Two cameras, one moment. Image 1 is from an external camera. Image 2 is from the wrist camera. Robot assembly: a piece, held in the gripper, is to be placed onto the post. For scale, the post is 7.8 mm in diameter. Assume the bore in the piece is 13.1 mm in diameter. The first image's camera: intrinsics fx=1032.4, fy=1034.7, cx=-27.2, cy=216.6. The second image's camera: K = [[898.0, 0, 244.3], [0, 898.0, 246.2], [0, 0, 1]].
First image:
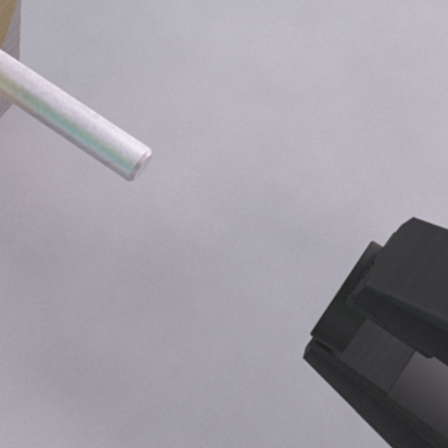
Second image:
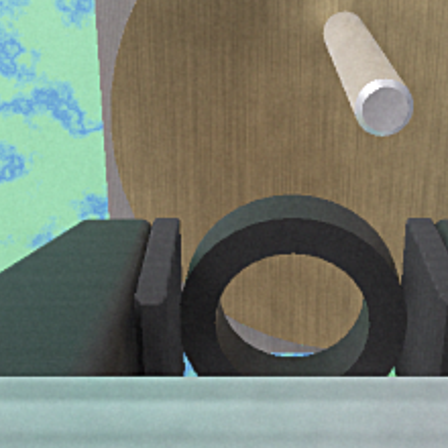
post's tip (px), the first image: x=143, y=167
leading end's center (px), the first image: x=340, y=287
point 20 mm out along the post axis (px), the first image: x=228, y=224
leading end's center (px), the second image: x=291, y=293
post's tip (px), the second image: x=385, y=109
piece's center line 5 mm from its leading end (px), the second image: x=291, y=318
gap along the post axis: 43 mm
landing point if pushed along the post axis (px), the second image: x=276, y=149
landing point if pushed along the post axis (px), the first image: x=135, y=151
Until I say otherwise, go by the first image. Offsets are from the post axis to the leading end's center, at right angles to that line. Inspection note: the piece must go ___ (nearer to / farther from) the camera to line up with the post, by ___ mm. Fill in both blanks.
Farther from, 15 mm
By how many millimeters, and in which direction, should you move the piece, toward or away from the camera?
15 mm away from the camera
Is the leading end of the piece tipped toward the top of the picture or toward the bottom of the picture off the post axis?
down
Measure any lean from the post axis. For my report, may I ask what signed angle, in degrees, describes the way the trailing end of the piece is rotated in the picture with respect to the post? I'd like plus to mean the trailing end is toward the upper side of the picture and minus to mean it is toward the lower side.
+2.4°
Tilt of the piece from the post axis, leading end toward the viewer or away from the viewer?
away
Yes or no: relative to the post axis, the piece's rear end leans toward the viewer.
yes
